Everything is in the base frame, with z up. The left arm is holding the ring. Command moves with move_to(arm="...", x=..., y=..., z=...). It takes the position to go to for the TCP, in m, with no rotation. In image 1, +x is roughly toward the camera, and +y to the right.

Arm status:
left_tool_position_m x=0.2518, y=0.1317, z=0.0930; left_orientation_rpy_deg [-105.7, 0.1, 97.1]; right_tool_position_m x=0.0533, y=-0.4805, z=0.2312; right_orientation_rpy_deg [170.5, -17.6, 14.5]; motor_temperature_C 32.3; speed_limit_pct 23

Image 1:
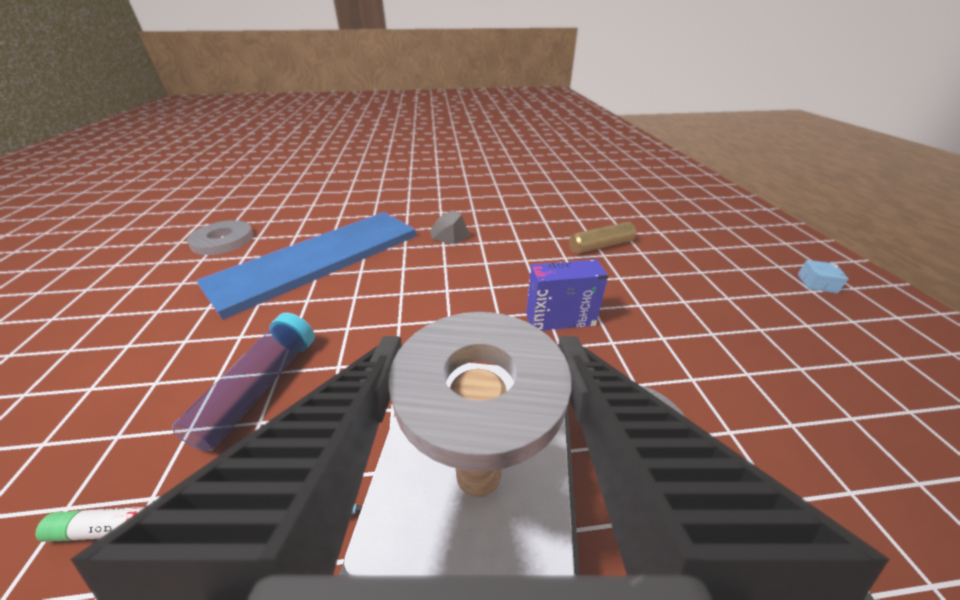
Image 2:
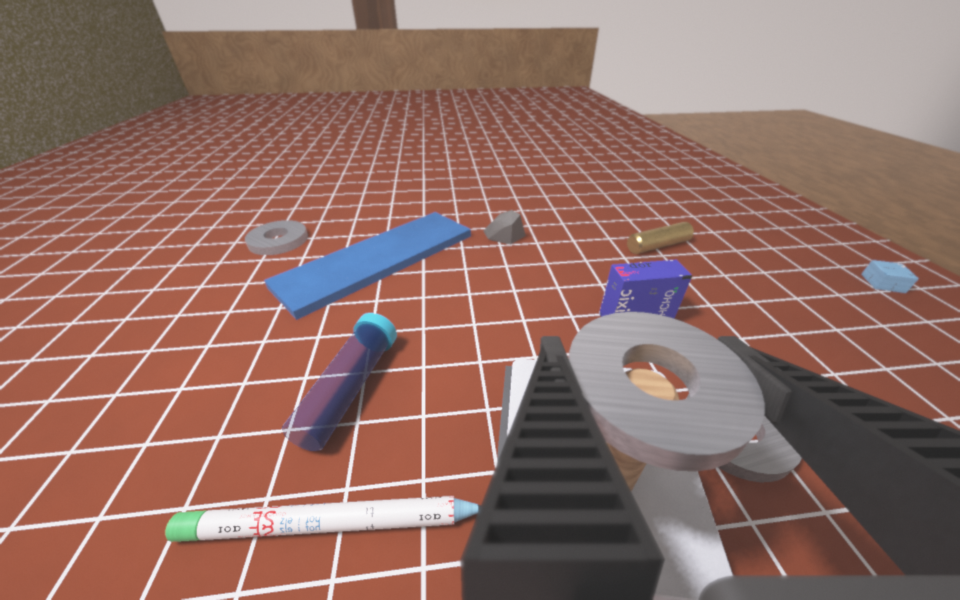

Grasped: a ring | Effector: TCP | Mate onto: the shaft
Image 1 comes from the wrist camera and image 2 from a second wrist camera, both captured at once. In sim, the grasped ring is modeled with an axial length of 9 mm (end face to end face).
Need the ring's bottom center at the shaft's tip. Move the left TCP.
move_to(arm="left", x=0.2513, y=0.1309, z=0.0928)
